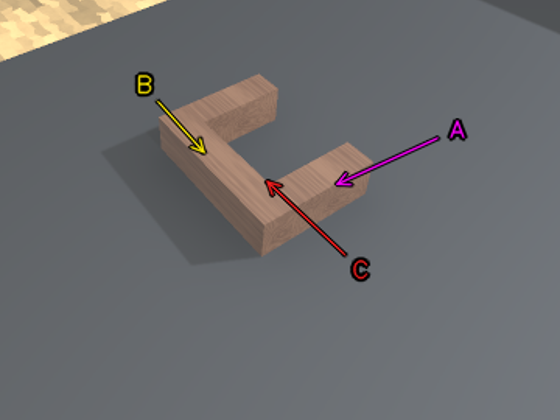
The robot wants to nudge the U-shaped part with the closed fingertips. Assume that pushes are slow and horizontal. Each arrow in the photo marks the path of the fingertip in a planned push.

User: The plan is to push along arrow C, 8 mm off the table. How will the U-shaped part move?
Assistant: It slides along with almost no turn.
